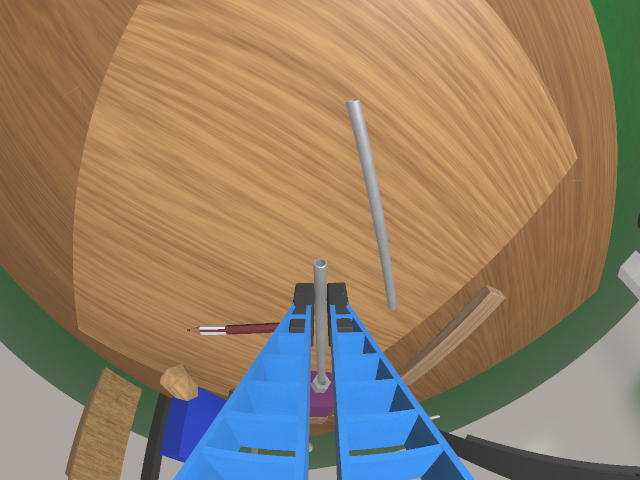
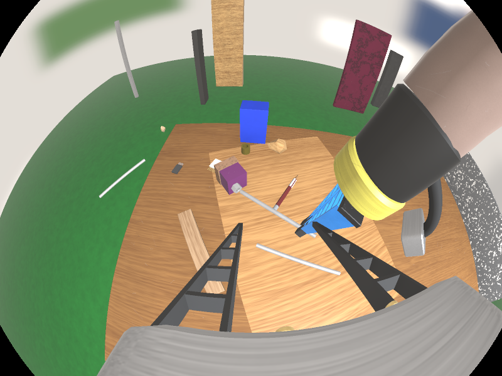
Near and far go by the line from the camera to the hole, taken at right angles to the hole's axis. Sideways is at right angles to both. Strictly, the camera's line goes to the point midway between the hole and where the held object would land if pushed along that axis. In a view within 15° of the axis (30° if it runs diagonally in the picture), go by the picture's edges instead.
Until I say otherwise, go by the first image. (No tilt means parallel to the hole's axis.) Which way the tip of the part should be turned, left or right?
It should be turned to the left.
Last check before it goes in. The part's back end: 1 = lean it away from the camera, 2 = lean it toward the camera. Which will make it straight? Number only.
1
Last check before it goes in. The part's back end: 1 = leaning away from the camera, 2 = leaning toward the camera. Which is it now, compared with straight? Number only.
2
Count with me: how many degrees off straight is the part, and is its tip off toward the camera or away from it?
14.0 degrees, away from the camera.
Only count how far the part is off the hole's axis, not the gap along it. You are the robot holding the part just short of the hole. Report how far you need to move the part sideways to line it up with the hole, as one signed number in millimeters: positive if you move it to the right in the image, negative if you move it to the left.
+1.9 mm
